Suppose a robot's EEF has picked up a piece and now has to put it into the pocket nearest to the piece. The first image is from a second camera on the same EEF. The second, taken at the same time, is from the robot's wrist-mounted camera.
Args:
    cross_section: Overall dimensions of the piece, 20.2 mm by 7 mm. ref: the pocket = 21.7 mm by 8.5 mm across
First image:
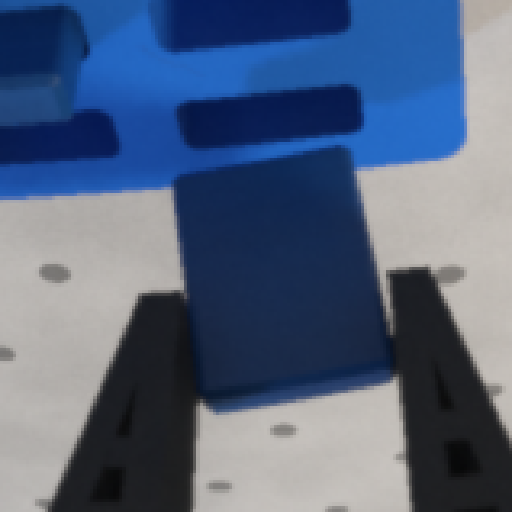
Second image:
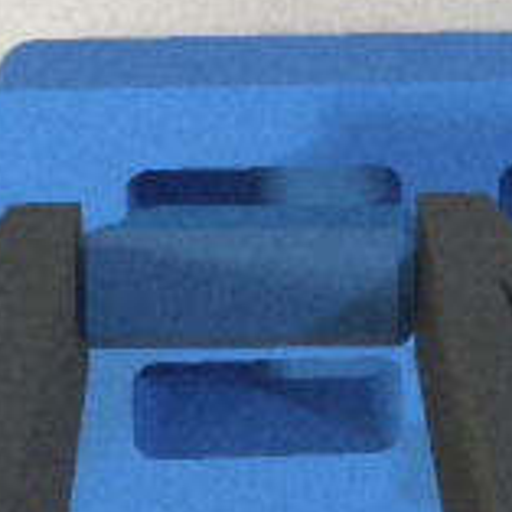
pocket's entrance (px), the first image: x=270, y=118
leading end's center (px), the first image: x=262, y=170
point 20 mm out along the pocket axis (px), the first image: x=272, y=251
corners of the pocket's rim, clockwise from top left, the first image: x=172, y=102, x=359, y=82, x=365, y=132, x=185, y=151
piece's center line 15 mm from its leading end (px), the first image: x=283, y=291
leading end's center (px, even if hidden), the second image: x=279, y=251
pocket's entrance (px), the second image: x=264, y=218
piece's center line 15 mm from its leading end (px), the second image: x=260, y=271
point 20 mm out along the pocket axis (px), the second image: x=269, y=311
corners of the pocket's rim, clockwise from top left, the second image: x=123, y=170, x=402, y=163, x=402, y=265, x=127, y=273
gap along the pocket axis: 8.1 mm
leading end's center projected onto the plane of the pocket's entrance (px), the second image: x=277, y=217
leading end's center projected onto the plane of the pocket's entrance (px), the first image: x=261, y=119

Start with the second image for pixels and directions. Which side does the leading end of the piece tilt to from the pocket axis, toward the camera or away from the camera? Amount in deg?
away, 15°

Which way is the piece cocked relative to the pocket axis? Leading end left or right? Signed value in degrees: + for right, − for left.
+5
